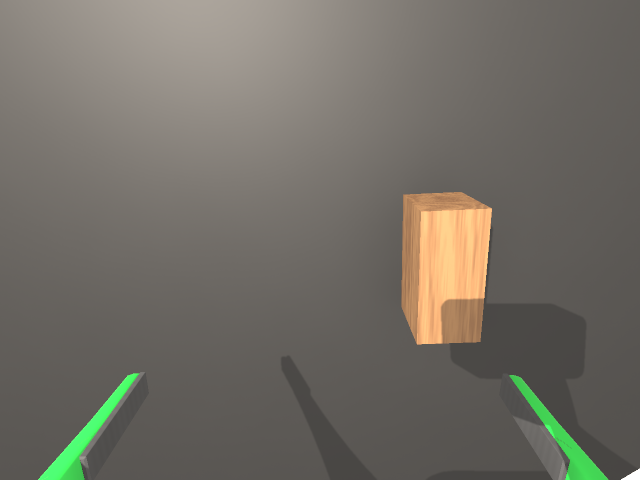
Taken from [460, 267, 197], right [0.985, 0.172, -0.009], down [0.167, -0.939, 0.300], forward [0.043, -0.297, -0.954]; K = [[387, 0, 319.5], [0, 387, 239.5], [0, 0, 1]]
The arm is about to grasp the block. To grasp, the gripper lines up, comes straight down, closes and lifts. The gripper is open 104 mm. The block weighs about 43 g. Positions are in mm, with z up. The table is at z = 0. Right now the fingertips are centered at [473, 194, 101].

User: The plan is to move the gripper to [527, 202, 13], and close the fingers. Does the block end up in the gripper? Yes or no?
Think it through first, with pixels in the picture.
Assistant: Open fingertips: [328, 273] and [532, 273]
Their height above the table: 13 mm
Way in: clear.
The fingers overlap it by 25 mm from their tips.
Width at the pads: 29 mm
Once gripped, the pads press on it head-on.
Weight: about 43 g
Center of mass: [439, 264], 7 mm horizontally from the middle of where it's gripped
The pads can hold that.
Answer: Yes
